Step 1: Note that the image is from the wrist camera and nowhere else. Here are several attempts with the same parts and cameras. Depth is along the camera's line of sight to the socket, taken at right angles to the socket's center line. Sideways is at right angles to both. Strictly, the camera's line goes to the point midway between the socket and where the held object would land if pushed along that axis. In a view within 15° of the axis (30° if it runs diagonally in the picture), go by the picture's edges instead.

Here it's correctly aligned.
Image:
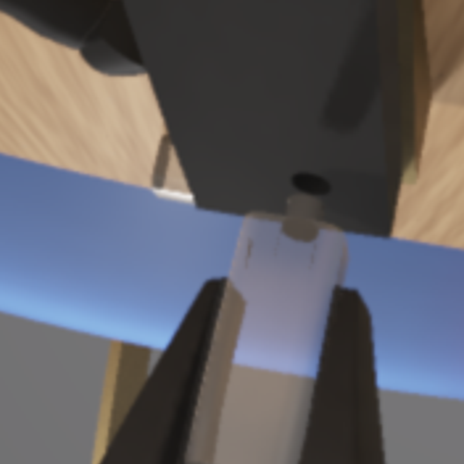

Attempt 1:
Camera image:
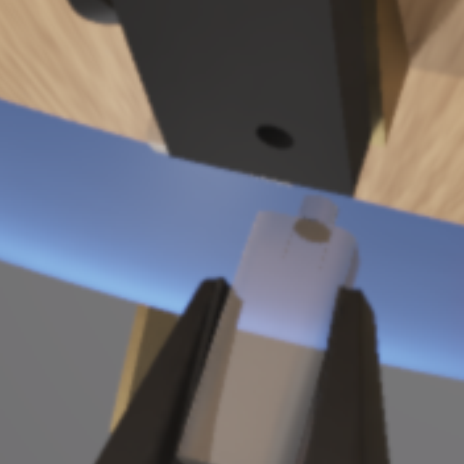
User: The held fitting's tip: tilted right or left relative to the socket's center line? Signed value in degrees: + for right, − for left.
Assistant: 1

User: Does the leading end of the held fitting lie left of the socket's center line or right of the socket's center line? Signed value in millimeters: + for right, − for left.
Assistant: 8.0
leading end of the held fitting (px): (321, 204)
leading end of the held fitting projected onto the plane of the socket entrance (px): (337, 153)

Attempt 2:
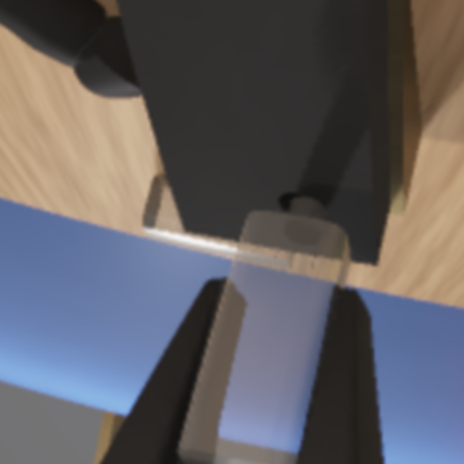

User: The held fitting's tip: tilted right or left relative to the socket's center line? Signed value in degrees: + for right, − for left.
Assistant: 0

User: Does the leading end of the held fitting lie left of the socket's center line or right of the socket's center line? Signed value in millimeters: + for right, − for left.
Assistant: 1.3

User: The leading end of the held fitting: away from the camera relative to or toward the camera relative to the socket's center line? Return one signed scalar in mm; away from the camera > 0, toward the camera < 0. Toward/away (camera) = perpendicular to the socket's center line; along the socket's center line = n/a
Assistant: -0.8

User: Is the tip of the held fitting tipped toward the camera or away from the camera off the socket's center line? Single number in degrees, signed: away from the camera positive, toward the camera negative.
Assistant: 0
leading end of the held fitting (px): (309, 207)
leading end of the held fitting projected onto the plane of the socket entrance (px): (309, 205)
